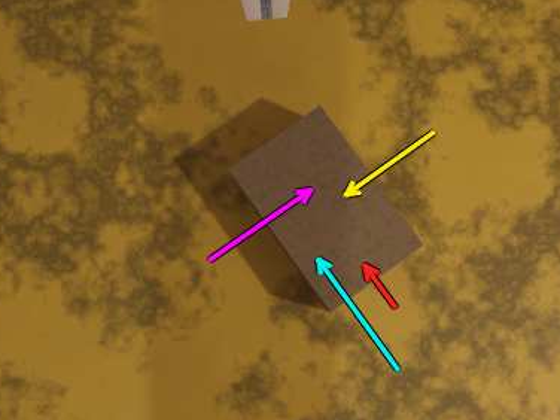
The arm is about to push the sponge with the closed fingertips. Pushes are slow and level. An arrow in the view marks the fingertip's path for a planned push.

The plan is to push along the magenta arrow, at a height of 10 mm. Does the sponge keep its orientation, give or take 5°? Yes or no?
No
